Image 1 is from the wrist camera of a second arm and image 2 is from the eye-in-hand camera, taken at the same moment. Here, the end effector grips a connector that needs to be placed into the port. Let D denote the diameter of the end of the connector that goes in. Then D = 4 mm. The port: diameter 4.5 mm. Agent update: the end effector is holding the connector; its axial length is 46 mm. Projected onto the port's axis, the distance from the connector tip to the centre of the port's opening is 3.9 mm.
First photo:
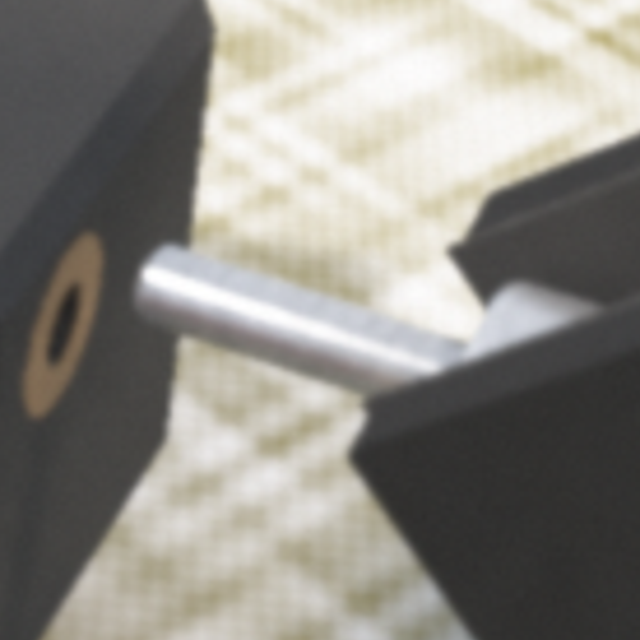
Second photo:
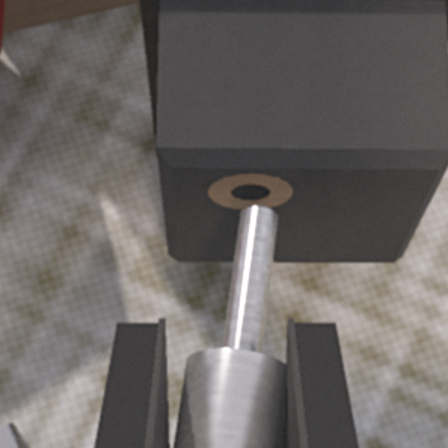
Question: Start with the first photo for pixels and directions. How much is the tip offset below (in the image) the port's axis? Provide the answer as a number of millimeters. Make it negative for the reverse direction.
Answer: -3

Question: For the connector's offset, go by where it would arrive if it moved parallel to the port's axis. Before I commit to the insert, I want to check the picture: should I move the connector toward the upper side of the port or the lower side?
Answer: Move it toward the lower side in the picture.

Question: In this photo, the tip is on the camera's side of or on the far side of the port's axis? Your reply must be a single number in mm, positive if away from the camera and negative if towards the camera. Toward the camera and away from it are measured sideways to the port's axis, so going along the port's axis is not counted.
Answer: -2

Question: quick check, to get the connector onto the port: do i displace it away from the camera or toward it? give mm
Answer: away from the camera, 2 mm

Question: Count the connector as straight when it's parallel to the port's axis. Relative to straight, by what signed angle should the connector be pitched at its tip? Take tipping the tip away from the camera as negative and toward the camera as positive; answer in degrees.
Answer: +9°

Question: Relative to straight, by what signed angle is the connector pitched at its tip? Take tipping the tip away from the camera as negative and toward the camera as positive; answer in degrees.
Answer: -9°
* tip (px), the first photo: (148, 281)
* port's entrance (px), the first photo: (63, 324)
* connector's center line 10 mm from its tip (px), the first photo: (333, 342)
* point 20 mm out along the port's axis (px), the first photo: (449, 447)
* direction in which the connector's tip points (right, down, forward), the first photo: [-0.87, -0.25, 0.42]
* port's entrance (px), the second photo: (250, 192)
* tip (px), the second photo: (259, 211)
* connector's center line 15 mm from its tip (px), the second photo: (243, 340)
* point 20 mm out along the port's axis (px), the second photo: (252, 365)
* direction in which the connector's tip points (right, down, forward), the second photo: [0.13, -0.91, 0.40]
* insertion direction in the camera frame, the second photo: [0.00, -0.95, 0.32]
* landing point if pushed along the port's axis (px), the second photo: (259, 178)
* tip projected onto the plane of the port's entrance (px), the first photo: (75, 258)
